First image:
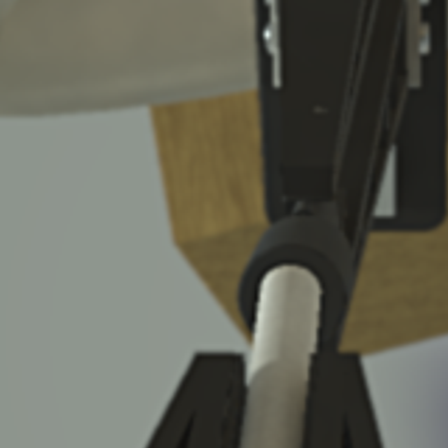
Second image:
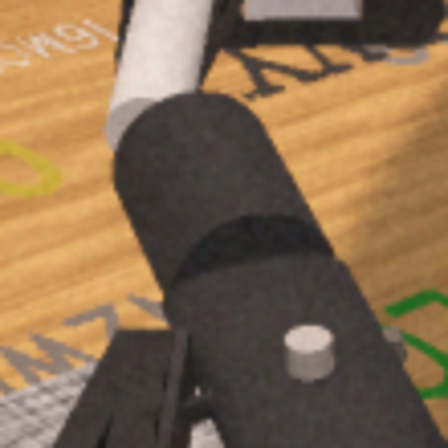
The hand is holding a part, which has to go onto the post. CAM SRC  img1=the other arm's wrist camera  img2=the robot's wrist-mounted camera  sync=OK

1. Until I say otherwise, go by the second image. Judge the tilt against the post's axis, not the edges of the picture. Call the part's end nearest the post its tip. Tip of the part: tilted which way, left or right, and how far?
18.5° to the left
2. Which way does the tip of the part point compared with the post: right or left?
Left
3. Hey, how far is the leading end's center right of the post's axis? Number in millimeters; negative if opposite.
3
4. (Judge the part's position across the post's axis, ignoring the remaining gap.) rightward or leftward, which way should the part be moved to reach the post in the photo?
leftward
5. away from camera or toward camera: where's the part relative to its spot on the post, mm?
toward camera, 1 mm
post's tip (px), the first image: (290, 291)
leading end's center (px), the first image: (291, 298)
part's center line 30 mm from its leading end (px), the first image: (313, 237)
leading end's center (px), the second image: (190, 160)
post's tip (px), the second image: (145, 133)
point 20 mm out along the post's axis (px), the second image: (107, 308)
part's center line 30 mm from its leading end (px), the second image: (329, 433)
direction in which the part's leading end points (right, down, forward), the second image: [-0.35, -0.53, 0.77]
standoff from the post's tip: 4 mm
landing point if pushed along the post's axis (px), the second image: (196, 128)
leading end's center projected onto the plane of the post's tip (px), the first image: (288, 322)
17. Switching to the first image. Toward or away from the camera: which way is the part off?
Away from the camera
